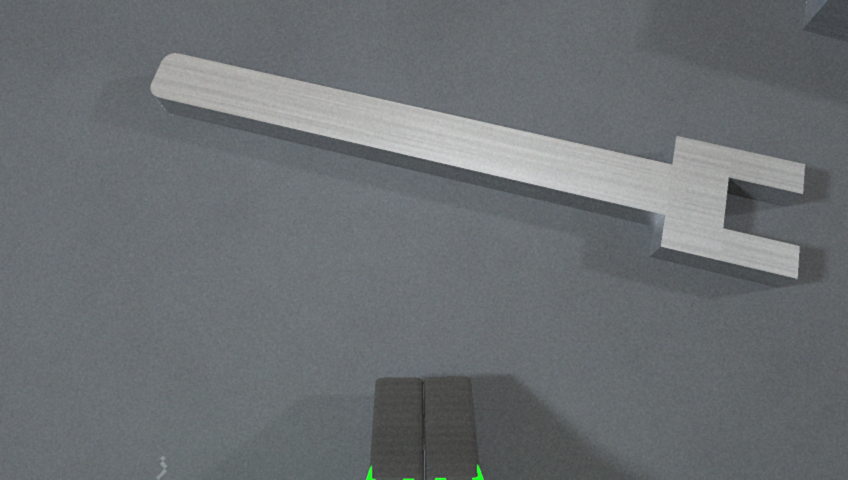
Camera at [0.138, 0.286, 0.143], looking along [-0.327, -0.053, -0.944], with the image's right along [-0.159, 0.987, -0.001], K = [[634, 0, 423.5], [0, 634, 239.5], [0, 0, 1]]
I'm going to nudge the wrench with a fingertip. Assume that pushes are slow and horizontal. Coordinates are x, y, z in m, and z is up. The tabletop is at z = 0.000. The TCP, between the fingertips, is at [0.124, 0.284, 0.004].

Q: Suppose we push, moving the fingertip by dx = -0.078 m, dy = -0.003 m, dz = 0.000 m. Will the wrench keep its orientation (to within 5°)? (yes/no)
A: no
